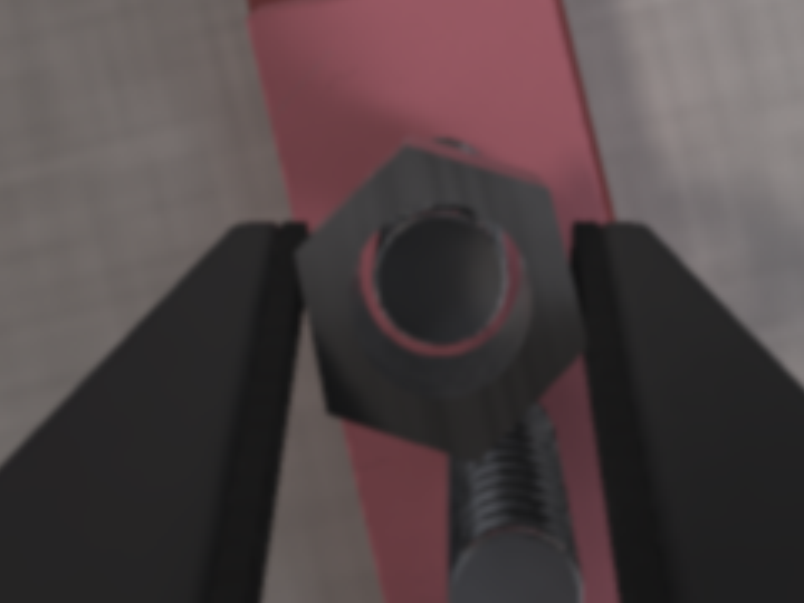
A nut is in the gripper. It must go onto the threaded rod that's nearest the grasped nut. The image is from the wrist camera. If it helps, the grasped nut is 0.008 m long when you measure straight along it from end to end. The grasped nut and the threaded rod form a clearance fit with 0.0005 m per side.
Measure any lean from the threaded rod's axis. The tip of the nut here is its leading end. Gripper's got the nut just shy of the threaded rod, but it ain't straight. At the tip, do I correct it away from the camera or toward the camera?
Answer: Toward

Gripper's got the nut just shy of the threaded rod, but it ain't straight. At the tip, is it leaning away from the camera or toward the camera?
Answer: Away

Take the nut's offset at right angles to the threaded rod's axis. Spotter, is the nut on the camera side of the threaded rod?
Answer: Yes
